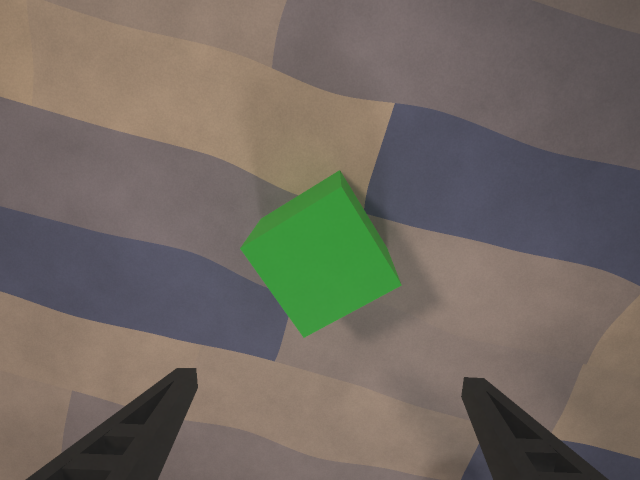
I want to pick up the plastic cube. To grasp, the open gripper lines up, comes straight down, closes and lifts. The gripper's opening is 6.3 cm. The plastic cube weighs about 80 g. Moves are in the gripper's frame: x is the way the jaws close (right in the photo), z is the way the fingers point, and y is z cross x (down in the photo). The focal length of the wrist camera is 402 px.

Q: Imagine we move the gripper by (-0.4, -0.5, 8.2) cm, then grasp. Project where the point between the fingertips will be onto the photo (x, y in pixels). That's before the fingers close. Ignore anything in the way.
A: (322, 249)

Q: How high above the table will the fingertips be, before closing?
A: 2.5 cm

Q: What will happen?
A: It's held firmly, and lifts cleanly.
